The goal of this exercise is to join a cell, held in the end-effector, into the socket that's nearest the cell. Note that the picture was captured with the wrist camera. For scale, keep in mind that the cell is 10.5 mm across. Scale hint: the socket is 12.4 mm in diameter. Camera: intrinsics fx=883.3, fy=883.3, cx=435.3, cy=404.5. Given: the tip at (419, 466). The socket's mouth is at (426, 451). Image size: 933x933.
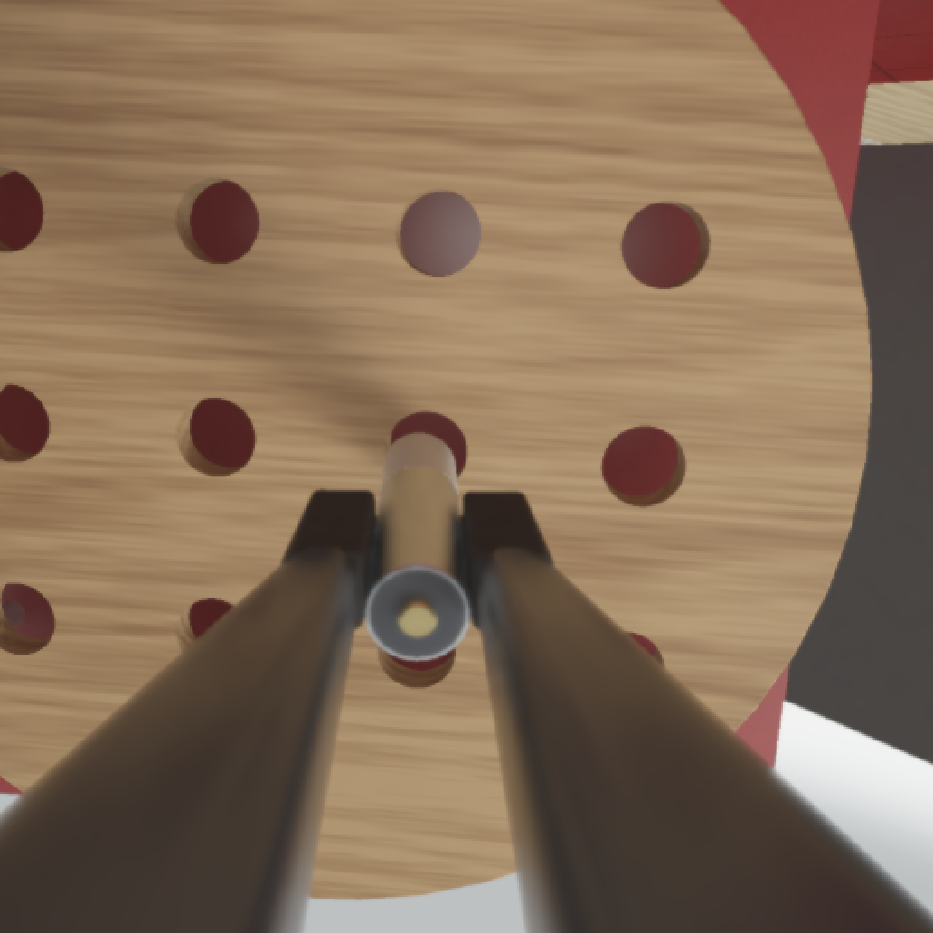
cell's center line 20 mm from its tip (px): (418, 519)
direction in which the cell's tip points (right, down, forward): [-0.01, -0.26, 0.96]
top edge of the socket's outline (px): (426, 411)
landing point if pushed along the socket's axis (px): (421, 459)
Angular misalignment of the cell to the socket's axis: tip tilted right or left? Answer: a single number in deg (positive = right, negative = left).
-5
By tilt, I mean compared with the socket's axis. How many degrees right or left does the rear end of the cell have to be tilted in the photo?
5° left.
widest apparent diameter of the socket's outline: 82 px
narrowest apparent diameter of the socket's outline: 79 px
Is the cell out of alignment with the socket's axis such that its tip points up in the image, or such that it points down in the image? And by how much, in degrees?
5 deg up
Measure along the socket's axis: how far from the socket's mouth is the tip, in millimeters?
Hard to tell when looking along the axis: about 0 to 12 mm. A look from the side would settle it.
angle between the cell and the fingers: 5 deg
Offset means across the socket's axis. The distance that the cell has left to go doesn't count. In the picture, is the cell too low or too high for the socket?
It's too low in the picture.
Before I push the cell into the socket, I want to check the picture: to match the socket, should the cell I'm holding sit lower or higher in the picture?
higher
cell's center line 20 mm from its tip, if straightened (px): (404, 506)
